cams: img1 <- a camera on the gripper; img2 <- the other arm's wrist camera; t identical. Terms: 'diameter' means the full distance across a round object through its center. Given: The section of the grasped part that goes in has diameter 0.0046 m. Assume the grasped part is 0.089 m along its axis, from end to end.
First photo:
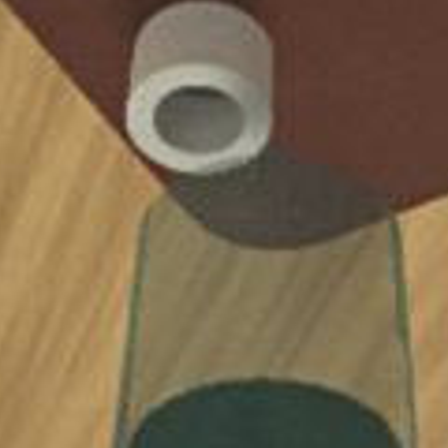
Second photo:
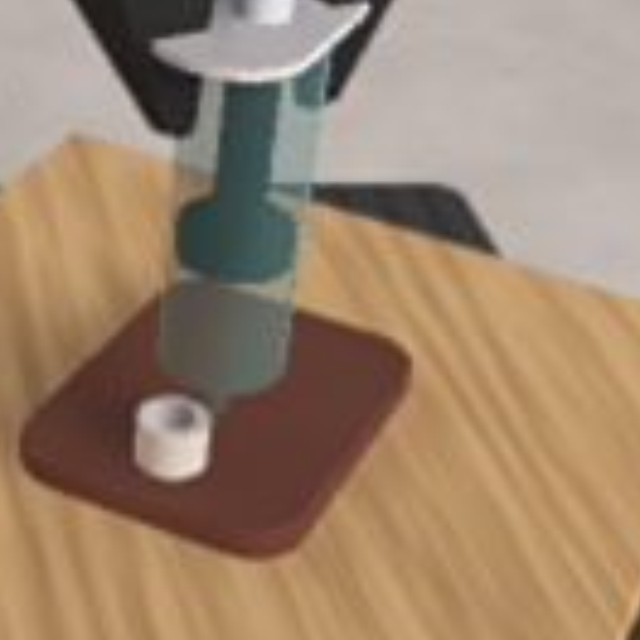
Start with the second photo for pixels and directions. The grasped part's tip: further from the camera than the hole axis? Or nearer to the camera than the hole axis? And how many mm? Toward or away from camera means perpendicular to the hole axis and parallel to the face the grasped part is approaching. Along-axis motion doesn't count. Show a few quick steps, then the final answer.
The second photo: tip at [214, 409], hole at [174, 417]
The first photo: tip at [272, 160], hole at [199, 120]
Let g be the gap along the axis, d the offset away from the second photo's camera, and s the offset to the right in the second photo
s ≈ 7.2 mm
In the second photo it looks 2.1 mm out along the axis: 0.81 g + 0.58 d - 0.01 s = 2.1
In the first photo it looks 3.1 mm out along the axis: 0.67 g - 0.63 d + 0.4 s = 3.1
Solving: g = 1.7 mm, d = 1.4 mm
Answer: further, 1.4 mm
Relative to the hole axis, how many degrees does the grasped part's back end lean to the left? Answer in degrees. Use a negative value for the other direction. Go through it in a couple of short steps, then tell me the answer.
Tip at [214, 409]
50 mm back along its center line: [244, 157]
If it were straight, that would be at [244, 157]
The difference has a component of 0.0 px to the right
At about 6.21 px/mm, that's 0.0 / 6.21 = 0.0 mm
Its back end leans asin(0.0 / 50) = 0° that way
Answer: 0
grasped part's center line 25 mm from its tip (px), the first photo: [267, 383]
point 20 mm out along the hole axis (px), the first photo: [185, 288]
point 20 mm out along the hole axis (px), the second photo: [183, 323]
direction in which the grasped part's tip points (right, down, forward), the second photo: [-0.08, 0.75, 0.66]
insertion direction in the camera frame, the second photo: [-0.08, 0.75, 0.66]
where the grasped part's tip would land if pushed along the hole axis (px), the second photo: [214, 416]
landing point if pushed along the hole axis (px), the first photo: [272, 148]
